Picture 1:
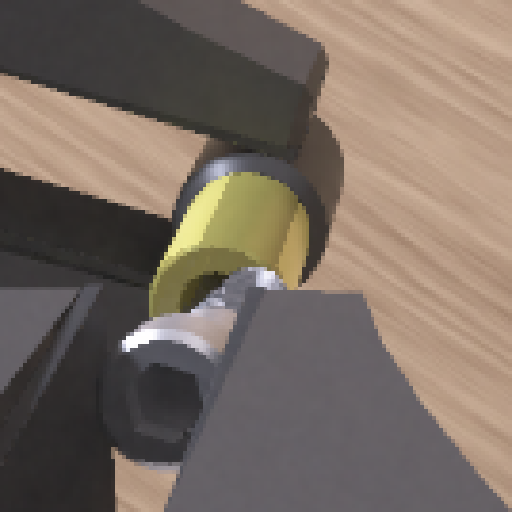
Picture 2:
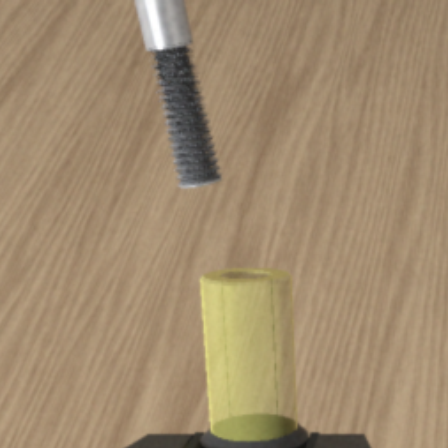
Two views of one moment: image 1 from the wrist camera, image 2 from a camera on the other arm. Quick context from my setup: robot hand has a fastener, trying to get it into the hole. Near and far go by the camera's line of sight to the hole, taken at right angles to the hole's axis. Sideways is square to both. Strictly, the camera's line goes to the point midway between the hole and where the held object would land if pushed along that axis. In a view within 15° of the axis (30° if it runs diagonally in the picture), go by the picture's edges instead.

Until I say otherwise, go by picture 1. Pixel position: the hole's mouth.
x=217, y=308

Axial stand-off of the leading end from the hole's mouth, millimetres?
11 mm

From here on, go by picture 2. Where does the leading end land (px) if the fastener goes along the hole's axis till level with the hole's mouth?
x=206, y=270

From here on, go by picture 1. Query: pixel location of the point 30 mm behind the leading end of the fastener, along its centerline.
x=177, y=388

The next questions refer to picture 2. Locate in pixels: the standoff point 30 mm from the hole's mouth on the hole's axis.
x=232, y=26

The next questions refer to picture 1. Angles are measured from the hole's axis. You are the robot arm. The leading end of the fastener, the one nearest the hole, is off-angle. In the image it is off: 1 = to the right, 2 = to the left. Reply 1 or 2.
1

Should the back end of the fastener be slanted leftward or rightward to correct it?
It should be slanted rightward.

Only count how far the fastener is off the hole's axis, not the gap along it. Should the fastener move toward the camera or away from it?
away

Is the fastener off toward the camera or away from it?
toward

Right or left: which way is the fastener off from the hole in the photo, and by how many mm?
Right, 3 mm

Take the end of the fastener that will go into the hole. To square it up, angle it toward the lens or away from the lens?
Toward the lens

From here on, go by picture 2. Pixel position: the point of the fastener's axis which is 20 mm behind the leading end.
x=163, y=18

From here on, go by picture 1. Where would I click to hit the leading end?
x=255, y=303

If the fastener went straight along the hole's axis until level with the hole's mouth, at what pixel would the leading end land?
x=271, y=257

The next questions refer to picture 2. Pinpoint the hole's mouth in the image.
x=246, y=274

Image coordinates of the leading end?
x=200, y=183

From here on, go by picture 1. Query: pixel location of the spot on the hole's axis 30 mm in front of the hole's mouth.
x=159, y=452
